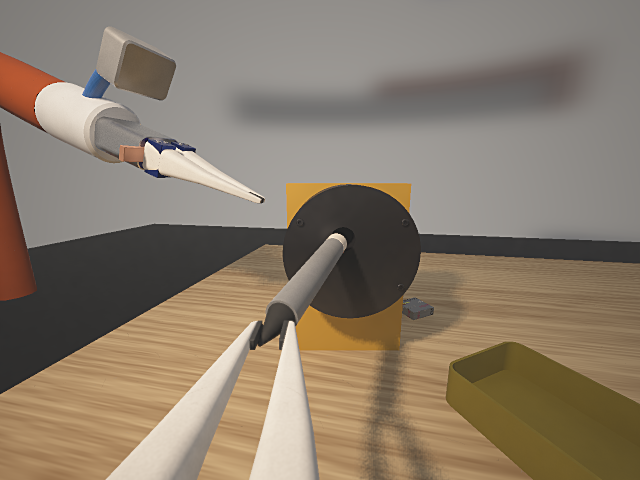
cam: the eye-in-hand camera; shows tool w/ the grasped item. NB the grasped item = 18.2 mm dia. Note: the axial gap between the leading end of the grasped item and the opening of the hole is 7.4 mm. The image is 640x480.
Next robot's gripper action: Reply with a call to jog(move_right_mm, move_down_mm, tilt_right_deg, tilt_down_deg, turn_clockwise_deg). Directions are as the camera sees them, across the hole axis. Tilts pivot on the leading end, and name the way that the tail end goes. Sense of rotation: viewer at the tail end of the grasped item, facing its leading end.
jog(5.6, -1.5, 17, -6, 0)
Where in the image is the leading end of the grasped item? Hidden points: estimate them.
(337, 242)
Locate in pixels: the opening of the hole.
(342, 239)
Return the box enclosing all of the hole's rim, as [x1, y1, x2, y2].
[330, 227, 355, 251]
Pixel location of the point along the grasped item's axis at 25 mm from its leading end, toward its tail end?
(329, 252)
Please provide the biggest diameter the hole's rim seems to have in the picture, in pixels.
25
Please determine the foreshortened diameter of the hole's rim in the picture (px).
24
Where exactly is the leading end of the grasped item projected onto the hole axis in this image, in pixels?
(343, 241)
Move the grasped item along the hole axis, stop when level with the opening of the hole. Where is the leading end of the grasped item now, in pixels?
(336, 241)
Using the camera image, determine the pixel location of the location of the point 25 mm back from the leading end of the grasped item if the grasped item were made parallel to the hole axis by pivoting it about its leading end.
(338, 249)
